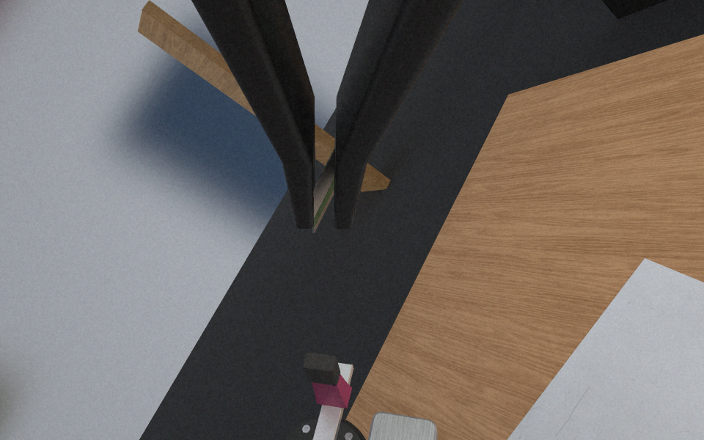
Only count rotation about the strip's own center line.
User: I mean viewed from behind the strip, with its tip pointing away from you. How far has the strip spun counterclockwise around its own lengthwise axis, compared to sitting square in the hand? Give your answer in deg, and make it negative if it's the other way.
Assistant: -24
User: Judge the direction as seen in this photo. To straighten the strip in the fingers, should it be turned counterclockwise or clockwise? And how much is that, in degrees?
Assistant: Counterclockwise, 24°
